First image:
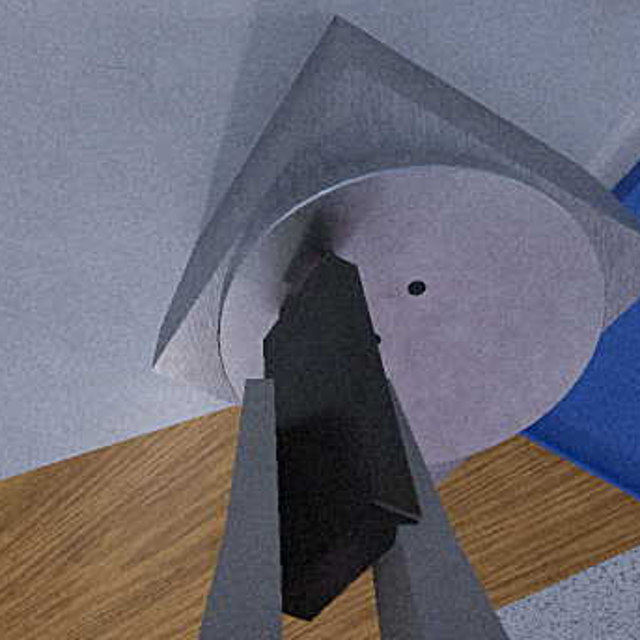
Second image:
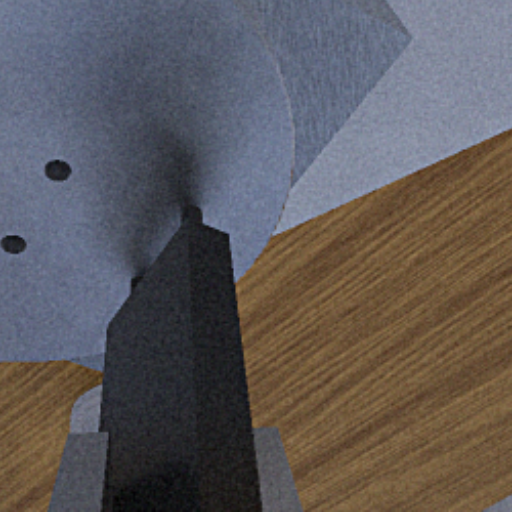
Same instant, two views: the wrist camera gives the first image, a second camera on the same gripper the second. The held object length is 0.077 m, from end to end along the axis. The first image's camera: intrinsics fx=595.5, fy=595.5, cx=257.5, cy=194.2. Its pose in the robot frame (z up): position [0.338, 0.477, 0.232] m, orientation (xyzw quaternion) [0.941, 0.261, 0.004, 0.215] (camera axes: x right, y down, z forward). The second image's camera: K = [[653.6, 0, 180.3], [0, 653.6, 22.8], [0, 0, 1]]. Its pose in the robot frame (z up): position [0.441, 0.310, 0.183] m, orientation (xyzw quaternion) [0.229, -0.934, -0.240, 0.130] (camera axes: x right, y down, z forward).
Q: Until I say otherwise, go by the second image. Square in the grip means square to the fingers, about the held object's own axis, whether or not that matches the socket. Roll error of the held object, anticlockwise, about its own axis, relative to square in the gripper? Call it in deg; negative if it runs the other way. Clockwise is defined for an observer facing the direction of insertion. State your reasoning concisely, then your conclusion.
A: Across its tip, its midline runs from (156, 243) to (174, 250)
Square in the fingers, that would run from (154, 247) to (175, 246)
So it's rolled about 29° clockwise
=> -29
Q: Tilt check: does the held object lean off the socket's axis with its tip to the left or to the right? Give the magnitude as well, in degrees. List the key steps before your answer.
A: Tip at (165, 247)
30 mm back along its center line: (166, 387)
If it were straight, that would be at (166, 387)
The difference has a component of 0.0 px to the left
At about 6.11 px/mm, that's 0.0 / 6.11 = 0.0 mm
Its rear end leans asin(0.0 / 30) = 0° that way
=> 0°
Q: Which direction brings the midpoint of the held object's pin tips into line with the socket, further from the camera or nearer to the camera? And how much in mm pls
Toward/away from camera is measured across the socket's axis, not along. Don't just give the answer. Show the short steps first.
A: The second image: tip at (165, 247), socket at (34, 208)
The first image: tip at (306, 283), socket at (394, 314)
Let g be the gap along the axis, d the offset away from the second image's camera, and s the offset to the right in the second image
s ≈ 26.5 mm
In the second image it looks 2.5 mm out along the axis: 0.7 g + 0.71 d - 0.1 s = 2.5
In the first image it looks -14.1 mm out along the axis: 0.65 g - 0.67 d - 0.35 s = -14.1
Solving: g = 0.0 mm, d = 7.2 mm
=> 7.2 mm nearer
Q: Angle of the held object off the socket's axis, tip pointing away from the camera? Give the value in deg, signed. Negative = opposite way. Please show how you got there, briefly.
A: Tip at (165, 247)
30 mm back along its center line: (166, 387)
If it were straight, that would be at (166, 387)
The difference has a component of 0.0 px further from the camera
At about 3.94 px/mm, that's 0.0 / 3.94 = 0.0 mm
Its rear end leans asin(0.0 / 30) = 0° that way
=> 0
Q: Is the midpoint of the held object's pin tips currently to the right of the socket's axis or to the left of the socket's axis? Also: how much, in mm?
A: 26.5 mm right
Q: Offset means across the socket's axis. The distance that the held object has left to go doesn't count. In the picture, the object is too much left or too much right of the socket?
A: Too much right
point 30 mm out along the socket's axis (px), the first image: (419, 395)
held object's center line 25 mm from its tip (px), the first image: (313, 346)
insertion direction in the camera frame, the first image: [0.00, -0.46, 0.89]
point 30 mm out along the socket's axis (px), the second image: (1, 347)
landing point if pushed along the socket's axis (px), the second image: (165, 246)
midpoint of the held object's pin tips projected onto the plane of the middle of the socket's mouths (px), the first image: (306, 283)
